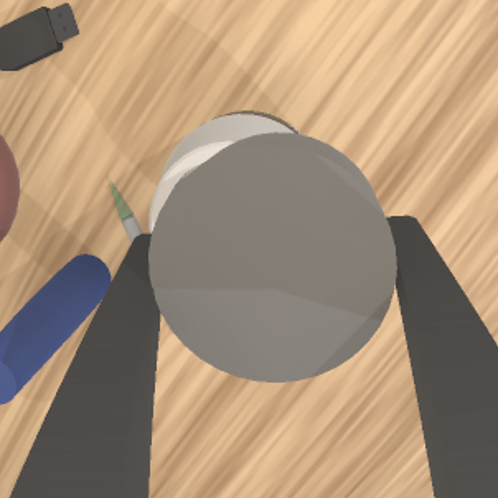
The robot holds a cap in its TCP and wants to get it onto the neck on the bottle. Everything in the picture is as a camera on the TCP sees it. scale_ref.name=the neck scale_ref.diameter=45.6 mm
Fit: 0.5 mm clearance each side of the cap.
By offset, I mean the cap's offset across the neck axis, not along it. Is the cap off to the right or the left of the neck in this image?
The right
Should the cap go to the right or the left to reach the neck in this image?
The left
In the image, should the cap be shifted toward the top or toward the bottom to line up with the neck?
Toward the bottom
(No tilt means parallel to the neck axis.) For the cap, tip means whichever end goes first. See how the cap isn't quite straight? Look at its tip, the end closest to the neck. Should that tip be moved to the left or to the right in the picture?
Left
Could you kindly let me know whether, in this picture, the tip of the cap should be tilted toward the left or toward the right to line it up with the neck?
The tip should be tilted toward the left.
